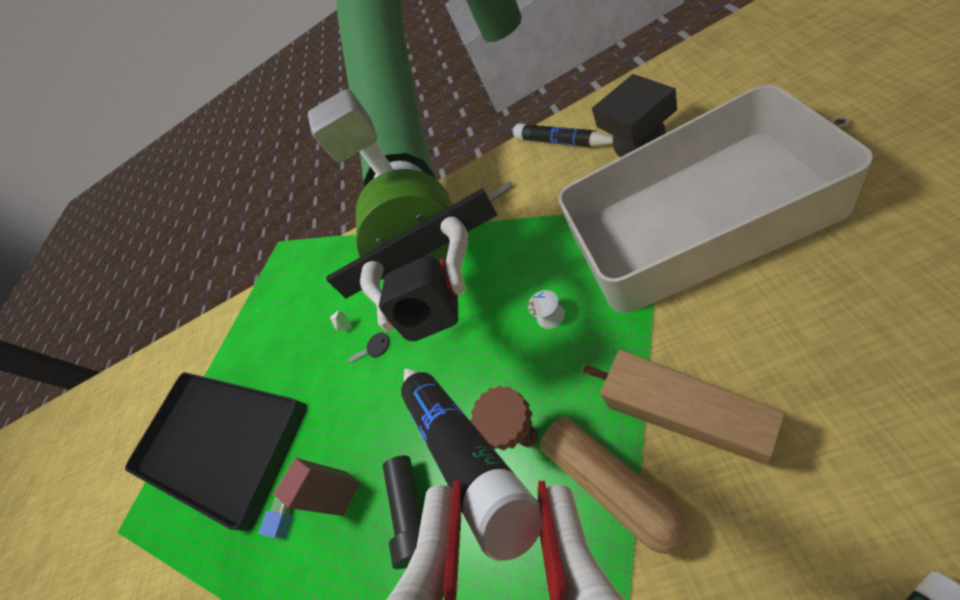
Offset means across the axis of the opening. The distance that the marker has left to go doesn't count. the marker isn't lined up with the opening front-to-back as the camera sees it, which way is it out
back, away from the camera
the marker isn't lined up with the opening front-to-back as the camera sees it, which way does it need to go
forward, toward the camera
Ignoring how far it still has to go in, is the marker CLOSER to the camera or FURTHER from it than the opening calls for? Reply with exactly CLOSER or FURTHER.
FURTHER
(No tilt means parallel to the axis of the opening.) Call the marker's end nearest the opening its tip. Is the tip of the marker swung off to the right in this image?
No.
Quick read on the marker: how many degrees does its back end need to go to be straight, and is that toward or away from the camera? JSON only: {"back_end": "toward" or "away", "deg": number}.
{"back_end": "away", "deg": 32}
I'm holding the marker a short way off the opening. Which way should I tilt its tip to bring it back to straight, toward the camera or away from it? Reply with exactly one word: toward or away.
toward
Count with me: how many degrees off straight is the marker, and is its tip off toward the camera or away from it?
32 degrees, away from the camera.
